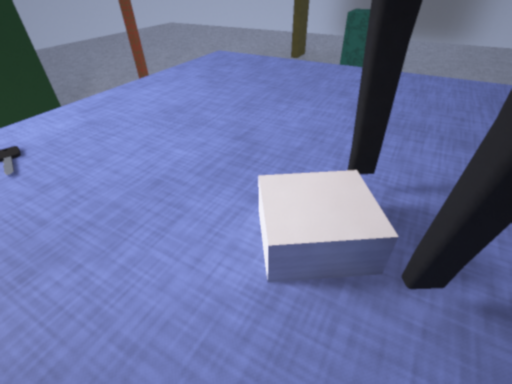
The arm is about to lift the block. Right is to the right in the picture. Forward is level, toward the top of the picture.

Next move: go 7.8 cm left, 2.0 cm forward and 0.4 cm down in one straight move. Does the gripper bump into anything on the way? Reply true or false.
true
